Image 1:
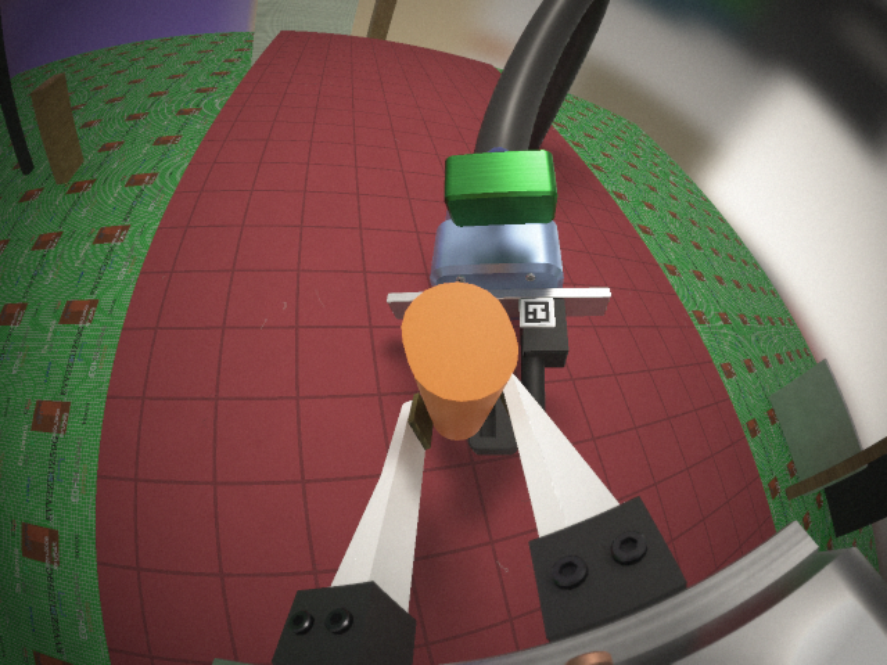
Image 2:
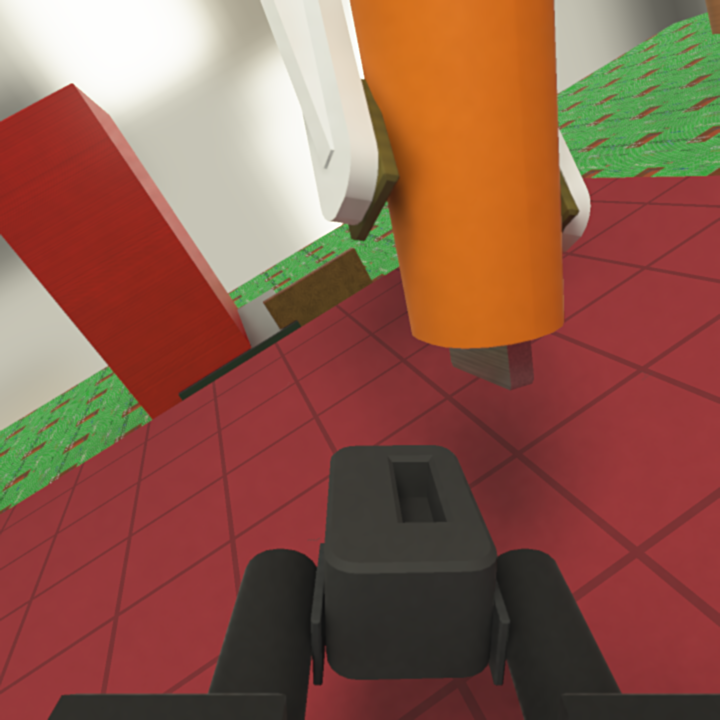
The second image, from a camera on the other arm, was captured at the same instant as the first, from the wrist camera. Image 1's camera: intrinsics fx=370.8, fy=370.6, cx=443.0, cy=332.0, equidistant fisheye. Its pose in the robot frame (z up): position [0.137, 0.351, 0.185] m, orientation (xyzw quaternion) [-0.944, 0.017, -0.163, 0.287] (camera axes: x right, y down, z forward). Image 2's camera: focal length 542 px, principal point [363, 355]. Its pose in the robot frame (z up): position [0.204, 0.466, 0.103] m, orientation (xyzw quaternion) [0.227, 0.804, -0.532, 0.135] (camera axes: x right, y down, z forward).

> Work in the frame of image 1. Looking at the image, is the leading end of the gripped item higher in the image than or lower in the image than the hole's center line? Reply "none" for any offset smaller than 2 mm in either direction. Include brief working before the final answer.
Tip at [456, 414], hole at [487, 415]
Gap along the axis ≈ 15.9 mm
Pushed straight in, it lands at [461, 423]
Its miss has a component of 6.2 px down in the image
Scale that way ≈ 2.3 px/mm
Offset = 6.2 / 2.3 = 2.7 mm
Answer: lower
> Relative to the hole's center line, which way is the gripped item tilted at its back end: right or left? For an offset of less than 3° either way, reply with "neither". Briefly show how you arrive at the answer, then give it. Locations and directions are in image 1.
Tip at [456, 414]
50 mm back along its center line: [458, 368]
If it were straight, that would be at [425, 367]
The difference has a component of 32.0 px right
At about 3.86 px/mm, that's 32.0 / 3.86 = 8.3 mm
Its back end leans asin(8.3 / 50) = 10° that way, so its tip points left
Answer: right
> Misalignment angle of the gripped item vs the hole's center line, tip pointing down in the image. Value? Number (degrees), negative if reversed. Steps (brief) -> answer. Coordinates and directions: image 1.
Tip at [456, 414]
50 mm back along its center line: [458, 368]
If it were straight, that would be at [425, 367]
The difference has a component of 2.9 px down in the image
At about 3.65 px/mm, that's 2.9 / 3.65 = 0.8 mm
Its back end leans asin(0.8 / 50) = 1° that way, so its tip points up in the image
Answer: -1
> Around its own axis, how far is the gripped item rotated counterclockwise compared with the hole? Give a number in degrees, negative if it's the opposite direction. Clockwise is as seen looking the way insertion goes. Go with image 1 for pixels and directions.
19
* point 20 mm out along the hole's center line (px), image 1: [483, 403]
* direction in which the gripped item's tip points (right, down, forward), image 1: [0.02, 0.44, 0.90]
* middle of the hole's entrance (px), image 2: [417, 484]
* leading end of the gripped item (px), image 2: [489, 374]
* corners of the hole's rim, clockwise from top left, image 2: [392, 457], [428, 457], [447, 518], [403, 519]
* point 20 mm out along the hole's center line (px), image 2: [420, 354]
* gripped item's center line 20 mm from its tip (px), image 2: [474, 236]
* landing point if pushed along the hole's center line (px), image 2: [483, 473]
